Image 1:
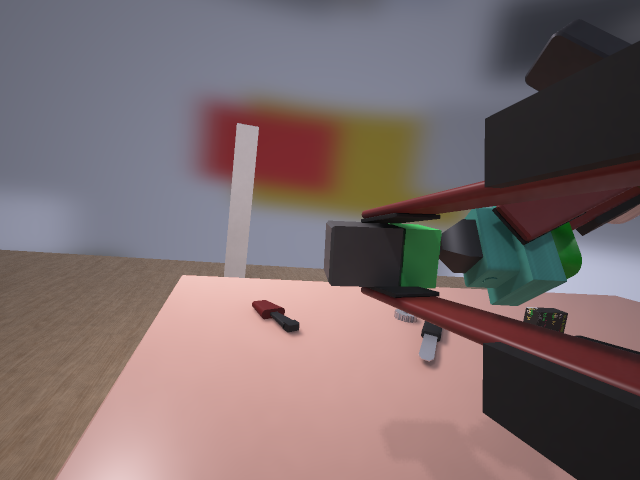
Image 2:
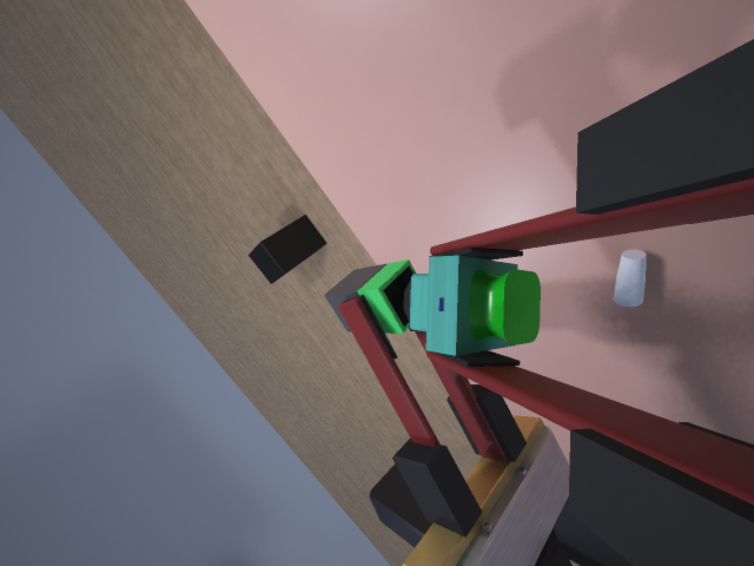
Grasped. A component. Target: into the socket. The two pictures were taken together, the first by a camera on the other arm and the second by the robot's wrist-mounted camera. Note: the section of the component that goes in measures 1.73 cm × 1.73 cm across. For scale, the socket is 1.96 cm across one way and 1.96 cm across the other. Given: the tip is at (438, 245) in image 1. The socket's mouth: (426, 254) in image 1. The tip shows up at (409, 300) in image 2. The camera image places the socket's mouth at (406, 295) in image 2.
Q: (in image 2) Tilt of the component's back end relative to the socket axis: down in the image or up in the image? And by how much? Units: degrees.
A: 5° down
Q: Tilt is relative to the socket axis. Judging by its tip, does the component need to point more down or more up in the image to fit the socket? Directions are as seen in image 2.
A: down
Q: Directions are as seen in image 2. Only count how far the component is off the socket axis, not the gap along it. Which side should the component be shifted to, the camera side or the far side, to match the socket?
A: The far side, 3.4 mm.
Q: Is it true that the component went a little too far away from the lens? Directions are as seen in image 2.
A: No
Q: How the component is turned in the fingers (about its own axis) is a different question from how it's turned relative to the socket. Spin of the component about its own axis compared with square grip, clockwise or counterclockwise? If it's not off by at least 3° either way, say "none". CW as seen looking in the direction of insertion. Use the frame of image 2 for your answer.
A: none
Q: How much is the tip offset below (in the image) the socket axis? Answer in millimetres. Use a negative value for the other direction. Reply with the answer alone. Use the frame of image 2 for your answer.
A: 2.0
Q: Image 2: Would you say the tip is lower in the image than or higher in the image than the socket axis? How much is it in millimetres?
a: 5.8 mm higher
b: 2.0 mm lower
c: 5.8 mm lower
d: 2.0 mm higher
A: b
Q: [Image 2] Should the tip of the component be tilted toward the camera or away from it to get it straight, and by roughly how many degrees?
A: Away from the camera, 3°
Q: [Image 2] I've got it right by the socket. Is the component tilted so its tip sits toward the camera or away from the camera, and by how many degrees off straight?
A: Tip toward the camera, 3°
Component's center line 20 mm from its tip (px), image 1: (485, 248)
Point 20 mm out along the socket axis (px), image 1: (470, 255)
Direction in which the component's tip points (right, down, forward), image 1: [-1.00, -0.05, 0.03]
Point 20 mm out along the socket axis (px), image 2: (441, 293)
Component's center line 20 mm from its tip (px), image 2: (448, 302)
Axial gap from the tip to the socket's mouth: 5.0 mm
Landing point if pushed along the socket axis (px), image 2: (401, 300)
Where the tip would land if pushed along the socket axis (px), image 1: (427, 245)
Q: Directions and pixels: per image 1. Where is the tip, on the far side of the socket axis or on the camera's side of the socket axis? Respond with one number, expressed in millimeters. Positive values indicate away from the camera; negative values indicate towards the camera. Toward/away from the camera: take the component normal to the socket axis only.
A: -0.5
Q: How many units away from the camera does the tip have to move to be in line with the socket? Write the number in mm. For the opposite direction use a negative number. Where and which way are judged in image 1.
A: 0.5
